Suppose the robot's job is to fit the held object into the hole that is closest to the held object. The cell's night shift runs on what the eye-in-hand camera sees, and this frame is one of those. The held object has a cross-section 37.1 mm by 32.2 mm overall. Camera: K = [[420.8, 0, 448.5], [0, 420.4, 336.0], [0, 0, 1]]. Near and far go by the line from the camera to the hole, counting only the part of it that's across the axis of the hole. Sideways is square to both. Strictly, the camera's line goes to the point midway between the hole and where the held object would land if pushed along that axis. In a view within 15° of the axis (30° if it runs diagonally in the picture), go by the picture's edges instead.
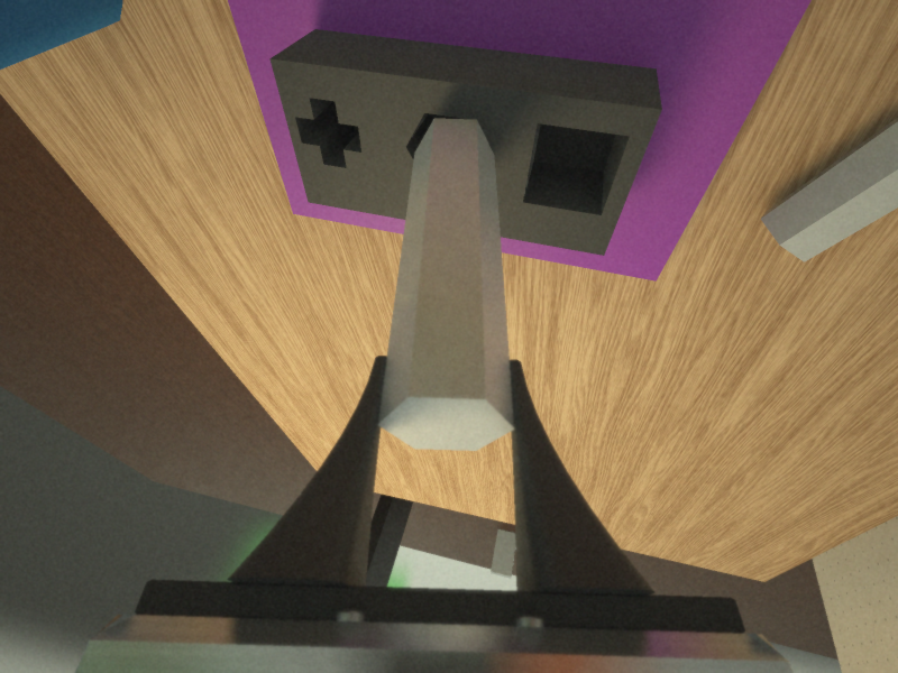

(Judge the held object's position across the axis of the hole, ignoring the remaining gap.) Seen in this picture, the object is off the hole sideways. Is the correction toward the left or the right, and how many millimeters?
Toward the left, 4.2 mm

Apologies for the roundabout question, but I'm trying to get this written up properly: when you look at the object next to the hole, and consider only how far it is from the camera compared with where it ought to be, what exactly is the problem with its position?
It's too close to the camera

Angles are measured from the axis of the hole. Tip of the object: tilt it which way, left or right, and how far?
13° to the right

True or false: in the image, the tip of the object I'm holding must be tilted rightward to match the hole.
True
